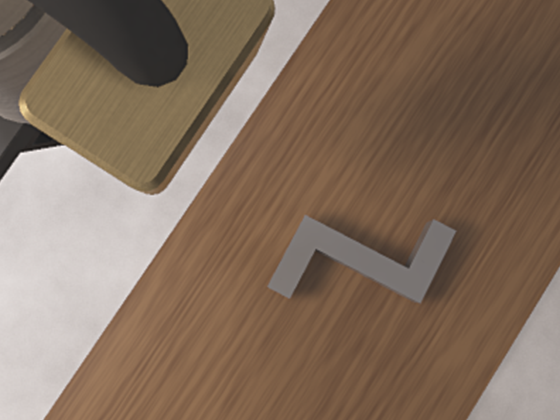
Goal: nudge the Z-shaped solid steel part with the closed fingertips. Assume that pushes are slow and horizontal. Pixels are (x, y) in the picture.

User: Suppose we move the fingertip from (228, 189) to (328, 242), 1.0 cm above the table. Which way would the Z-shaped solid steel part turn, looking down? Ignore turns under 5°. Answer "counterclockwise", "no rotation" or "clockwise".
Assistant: no rotation
